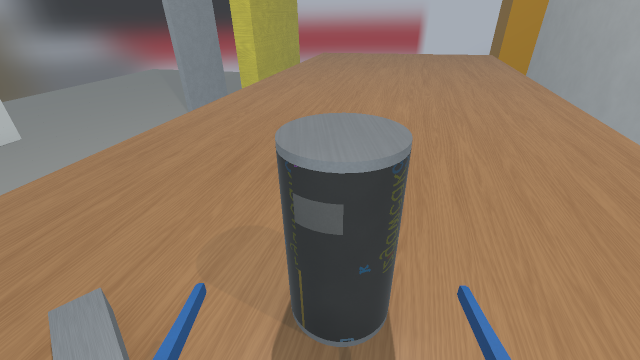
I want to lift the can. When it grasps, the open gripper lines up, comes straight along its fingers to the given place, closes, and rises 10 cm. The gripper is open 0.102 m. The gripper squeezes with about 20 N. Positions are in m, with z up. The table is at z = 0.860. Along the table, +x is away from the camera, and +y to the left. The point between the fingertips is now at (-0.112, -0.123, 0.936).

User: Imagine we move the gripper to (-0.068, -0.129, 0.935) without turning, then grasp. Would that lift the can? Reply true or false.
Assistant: true
